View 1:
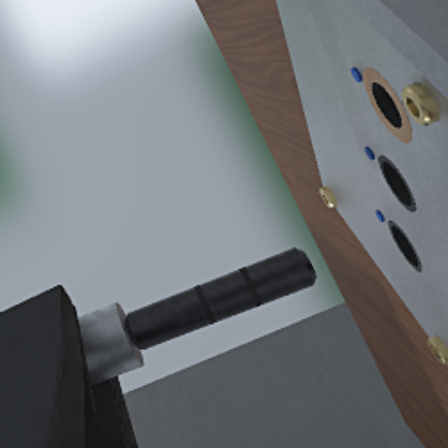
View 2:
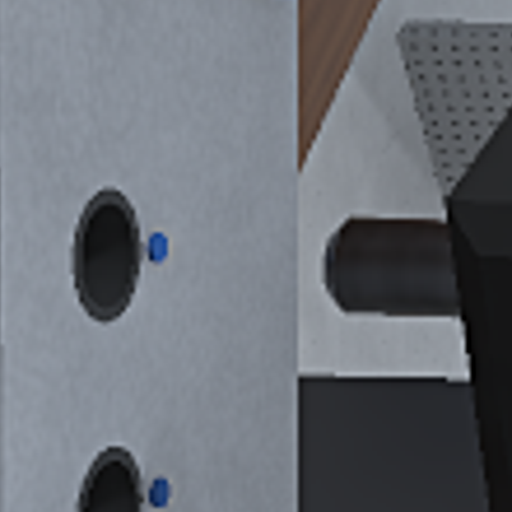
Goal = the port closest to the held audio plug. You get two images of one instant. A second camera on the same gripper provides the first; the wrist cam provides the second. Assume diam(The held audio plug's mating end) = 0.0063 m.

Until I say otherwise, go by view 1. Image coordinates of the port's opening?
(404, 245)
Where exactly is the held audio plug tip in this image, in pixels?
(309, 263)
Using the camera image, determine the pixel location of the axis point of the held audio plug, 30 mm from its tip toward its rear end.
(129, 333)
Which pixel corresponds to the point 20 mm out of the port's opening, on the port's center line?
(276, 300)
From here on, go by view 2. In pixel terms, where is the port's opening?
(107, 255)
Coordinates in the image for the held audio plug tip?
(335, 264)
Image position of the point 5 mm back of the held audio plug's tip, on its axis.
(414, 267)
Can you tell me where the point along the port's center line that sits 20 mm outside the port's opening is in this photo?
(429, 263)
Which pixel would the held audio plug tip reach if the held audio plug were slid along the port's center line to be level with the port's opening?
(131, 259)
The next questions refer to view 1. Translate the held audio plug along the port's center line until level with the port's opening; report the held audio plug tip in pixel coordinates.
(392, 228)
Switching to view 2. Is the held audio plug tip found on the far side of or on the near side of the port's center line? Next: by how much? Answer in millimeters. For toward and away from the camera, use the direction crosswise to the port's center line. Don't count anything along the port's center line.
far side, 3.1 mm
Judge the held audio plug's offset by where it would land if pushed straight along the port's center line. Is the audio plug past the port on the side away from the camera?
Yes
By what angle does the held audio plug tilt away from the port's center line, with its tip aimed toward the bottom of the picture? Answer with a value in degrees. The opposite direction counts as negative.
-1
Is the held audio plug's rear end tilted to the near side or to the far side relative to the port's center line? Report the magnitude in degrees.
far side, 2°
